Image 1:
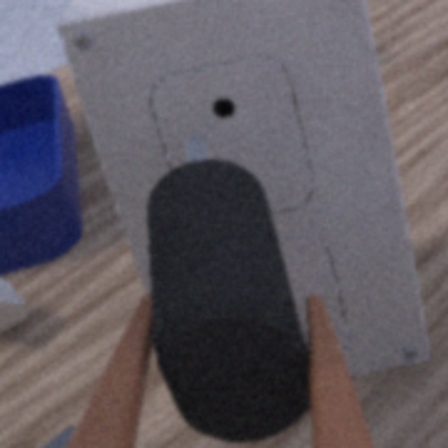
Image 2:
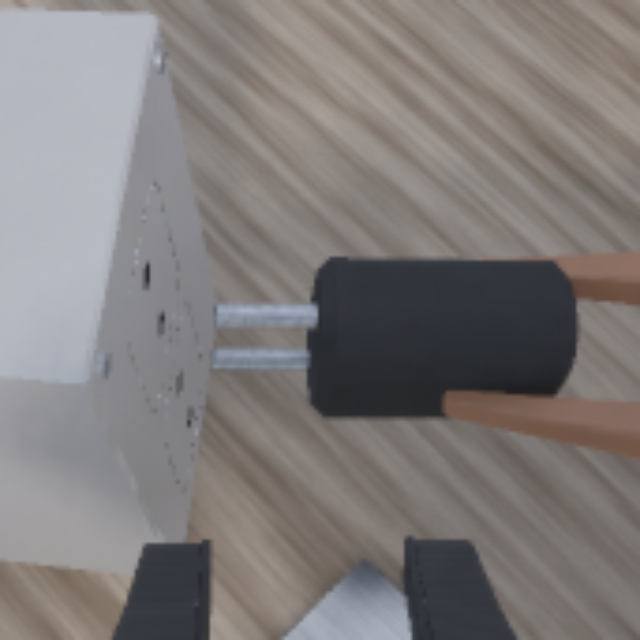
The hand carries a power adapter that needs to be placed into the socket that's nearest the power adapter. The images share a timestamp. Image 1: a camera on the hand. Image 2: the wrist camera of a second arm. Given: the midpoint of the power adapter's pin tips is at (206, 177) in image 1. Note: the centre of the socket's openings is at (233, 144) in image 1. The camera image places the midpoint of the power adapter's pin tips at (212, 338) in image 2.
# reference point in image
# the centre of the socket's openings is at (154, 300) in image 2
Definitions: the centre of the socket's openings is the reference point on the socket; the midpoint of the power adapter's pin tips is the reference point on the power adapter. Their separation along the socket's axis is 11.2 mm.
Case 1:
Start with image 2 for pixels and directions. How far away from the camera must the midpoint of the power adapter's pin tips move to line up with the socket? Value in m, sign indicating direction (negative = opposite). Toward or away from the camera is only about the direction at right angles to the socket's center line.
0.0014

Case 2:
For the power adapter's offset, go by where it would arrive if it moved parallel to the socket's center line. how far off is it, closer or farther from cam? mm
closer, 1.4 mm

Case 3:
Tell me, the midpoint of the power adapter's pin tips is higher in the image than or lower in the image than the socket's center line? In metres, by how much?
0.0058 m lower

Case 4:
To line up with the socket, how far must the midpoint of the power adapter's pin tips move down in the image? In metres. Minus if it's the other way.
-0.0058

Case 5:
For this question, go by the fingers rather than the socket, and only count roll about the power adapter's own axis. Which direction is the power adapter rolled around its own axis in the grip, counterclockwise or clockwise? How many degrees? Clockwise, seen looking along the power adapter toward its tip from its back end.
12.4 degrees counterclockwise

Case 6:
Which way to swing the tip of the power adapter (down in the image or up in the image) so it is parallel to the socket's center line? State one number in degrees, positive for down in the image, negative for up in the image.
-4.0

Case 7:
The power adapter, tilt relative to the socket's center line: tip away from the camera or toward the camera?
toward
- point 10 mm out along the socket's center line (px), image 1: (231, 165)
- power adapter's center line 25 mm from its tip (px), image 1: (217, 247)
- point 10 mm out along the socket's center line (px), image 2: (209, 305)
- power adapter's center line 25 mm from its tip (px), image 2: (352, 339)
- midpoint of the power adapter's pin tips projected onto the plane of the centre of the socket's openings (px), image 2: (150, 333)
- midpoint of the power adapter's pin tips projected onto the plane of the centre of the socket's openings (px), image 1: (209, 153)

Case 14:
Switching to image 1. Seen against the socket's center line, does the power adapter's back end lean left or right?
right

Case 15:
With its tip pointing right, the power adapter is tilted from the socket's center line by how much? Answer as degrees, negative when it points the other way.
-9.3
